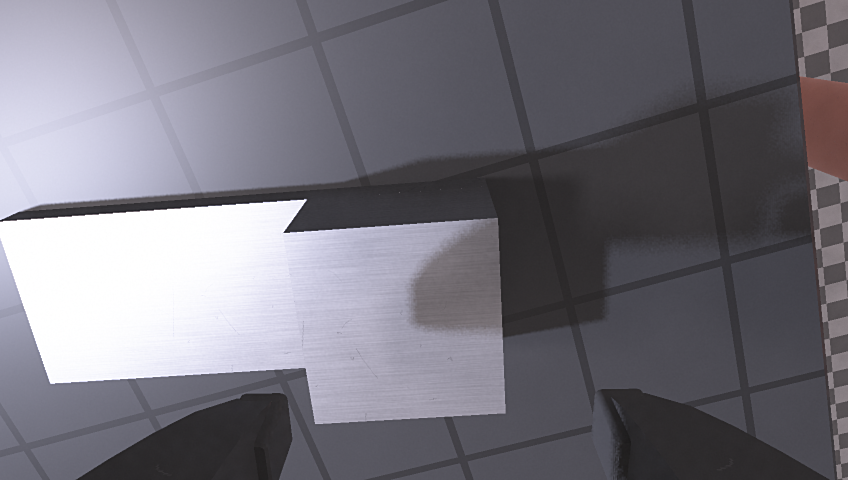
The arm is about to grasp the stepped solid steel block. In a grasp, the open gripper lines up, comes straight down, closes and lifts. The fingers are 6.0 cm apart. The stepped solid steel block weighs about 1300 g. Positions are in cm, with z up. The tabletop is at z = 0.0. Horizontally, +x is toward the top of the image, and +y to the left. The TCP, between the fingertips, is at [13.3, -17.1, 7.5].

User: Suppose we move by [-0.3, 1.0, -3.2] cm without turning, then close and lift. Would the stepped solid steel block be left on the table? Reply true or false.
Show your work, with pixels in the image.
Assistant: Open fingertips: [281, 347] and [519, 344]
Their height above the table: 4.3 cm
Way in: clear.
Between the pads: nothing. They close 0.3 cm short of it.
Answer: true
